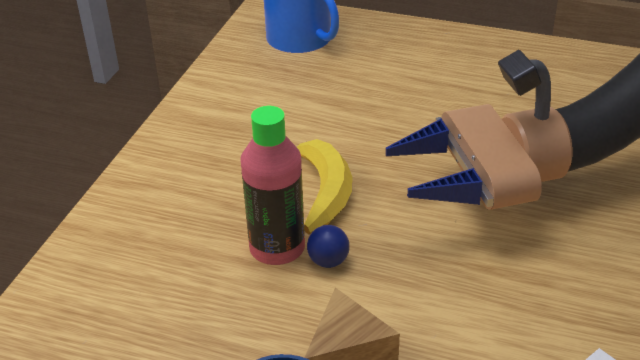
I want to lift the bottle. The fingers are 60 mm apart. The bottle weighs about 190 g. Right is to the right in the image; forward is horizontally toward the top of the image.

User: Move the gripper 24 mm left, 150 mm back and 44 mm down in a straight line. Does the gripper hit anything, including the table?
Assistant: Yes
